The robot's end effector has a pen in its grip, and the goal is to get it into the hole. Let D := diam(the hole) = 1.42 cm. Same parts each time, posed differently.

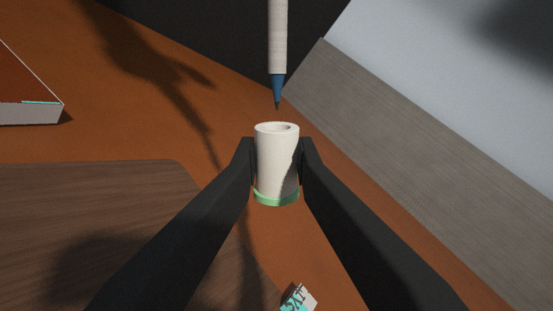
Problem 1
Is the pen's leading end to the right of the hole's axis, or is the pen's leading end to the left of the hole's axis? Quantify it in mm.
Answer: 0 mm

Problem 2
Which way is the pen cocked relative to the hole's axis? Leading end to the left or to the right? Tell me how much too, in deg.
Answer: 0°

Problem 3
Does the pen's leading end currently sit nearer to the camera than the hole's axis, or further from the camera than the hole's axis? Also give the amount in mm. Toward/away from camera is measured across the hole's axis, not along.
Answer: 0 mm

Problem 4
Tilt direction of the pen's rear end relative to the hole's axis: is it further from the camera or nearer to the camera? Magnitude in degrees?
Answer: 0°
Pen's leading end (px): (276, 110)
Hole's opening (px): (276, 126)
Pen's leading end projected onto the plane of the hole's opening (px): (276, 126)

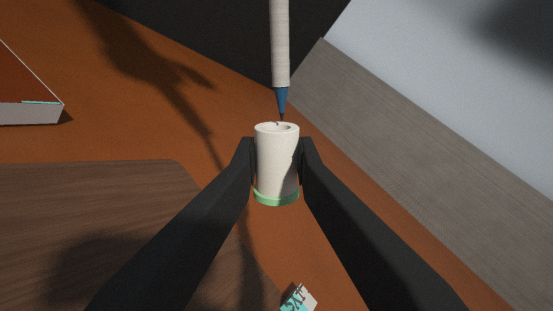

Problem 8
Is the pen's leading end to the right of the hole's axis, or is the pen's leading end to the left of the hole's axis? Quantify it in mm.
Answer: Right, 3 mm

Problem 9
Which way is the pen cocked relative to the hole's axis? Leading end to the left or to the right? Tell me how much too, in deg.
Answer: Right, 2°

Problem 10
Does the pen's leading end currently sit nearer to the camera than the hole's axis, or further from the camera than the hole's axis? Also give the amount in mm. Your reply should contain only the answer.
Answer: Further, 3 mm

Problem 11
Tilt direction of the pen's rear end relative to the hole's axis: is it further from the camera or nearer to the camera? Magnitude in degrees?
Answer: Nearer, 1°
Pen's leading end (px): (281, 120)
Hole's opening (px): (276, 126)
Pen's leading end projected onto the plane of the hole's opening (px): (281, 125)

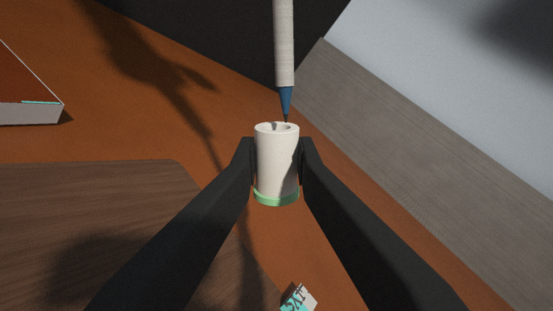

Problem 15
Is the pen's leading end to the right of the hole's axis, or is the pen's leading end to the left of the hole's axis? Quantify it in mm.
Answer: Right, 5 mm

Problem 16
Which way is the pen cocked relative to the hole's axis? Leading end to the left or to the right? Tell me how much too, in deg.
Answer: Right, 3°

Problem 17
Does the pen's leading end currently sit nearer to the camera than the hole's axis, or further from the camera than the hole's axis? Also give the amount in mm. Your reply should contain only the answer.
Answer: Nearer, 4 mm

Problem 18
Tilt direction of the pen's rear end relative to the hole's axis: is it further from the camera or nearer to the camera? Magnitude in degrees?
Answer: Further, 2°
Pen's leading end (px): (286, 122)
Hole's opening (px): (276, 126)
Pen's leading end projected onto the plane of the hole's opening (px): (285, 128)

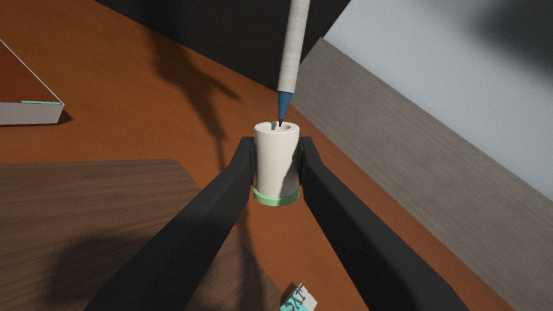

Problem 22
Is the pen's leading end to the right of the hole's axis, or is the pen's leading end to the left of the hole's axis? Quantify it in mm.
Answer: Right, 2 mm

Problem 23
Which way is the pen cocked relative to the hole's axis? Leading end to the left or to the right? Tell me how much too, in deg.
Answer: Left, 9°

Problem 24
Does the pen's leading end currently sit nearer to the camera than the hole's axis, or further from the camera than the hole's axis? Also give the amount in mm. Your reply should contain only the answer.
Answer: Nearer, 2 mm

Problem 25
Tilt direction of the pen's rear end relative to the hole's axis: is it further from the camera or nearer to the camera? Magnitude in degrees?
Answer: Further, 9°
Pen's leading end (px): (279, 127)
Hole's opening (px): (276, 126)
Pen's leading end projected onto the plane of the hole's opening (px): (279, 127)

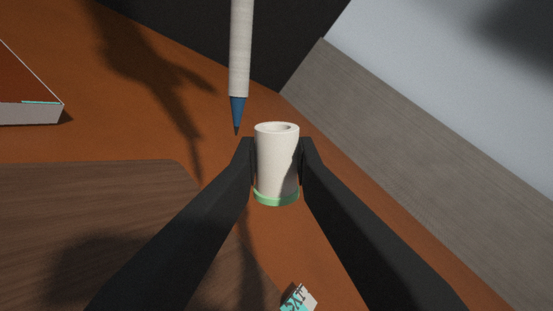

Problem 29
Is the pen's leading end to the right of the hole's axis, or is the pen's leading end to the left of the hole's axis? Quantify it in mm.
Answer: Left, 20 mm

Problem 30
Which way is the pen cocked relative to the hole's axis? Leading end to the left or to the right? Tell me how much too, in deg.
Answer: Left, 5°

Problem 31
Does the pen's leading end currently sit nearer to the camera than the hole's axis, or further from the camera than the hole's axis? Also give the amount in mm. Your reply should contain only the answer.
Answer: Nearer, 16 mm

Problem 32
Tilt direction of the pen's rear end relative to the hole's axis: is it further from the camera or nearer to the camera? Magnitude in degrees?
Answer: Further, 2°
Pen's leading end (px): (236, 135)
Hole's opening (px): (276, 126)
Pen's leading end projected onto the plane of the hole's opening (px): (236, 135)
